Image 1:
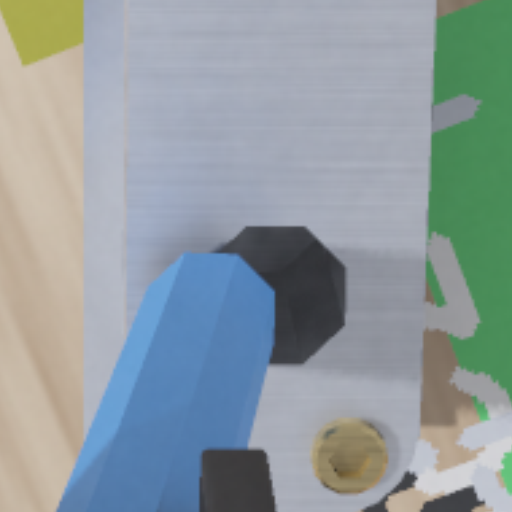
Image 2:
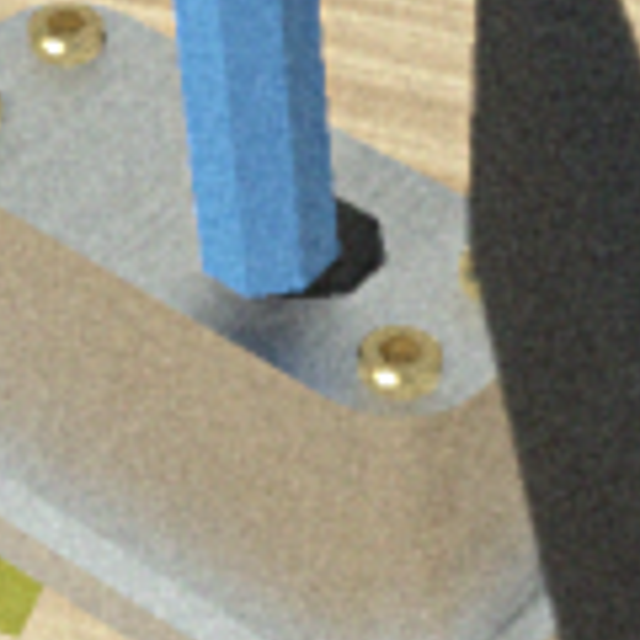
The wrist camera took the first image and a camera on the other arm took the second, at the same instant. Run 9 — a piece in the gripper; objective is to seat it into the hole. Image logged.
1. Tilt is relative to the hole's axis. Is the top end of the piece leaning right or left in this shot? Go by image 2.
Left.

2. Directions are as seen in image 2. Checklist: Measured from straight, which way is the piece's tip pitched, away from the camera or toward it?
The tip is pitched 6° away from the camera.

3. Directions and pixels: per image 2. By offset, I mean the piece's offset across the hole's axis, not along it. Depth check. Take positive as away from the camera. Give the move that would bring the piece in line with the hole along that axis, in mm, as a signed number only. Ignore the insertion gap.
+4.1

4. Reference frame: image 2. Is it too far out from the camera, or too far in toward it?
Too far in toward the camera, 4.1 mm.

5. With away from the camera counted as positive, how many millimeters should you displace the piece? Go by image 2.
4.1 mm

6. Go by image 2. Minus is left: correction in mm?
2.8 mm

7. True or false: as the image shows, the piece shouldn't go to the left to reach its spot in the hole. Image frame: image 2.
True
